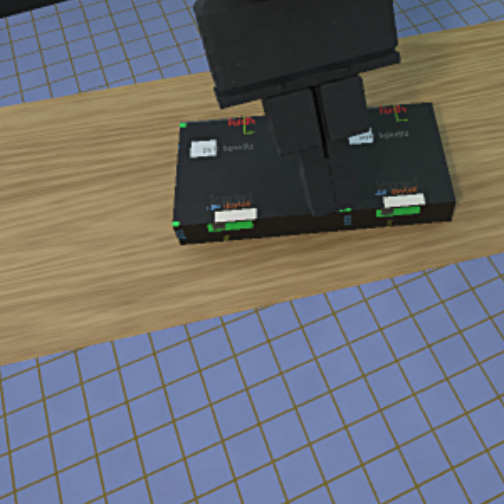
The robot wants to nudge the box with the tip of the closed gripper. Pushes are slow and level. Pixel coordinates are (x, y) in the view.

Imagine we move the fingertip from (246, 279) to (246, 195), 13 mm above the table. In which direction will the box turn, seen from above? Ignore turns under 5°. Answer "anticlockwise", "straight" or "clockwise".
clockwise
